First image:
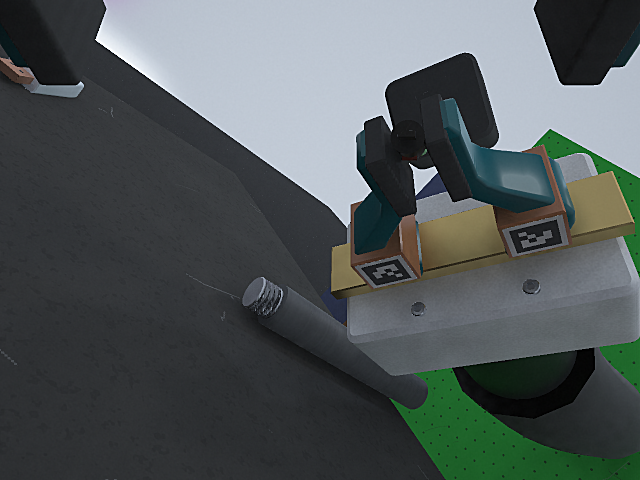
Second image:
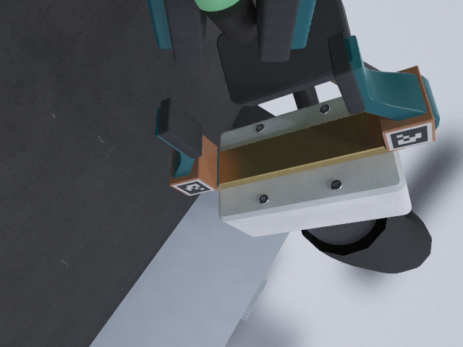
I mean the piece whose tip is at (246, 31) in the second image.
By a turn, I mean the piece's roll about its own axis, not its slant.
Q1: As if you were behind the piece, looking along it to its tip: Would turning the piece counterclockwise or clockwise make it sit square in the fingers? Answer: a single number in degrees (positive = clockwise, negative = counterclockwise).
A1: 18
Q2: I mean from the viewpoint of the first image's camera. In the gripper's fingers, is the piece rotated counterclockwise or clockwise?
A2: clockwise
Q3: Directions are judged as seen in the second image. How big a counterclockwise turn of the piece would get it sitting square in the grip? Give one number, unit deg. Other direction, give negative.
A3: -18
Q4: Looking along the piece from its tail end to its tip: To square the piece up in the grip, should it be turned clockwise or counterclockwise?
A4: clockwise
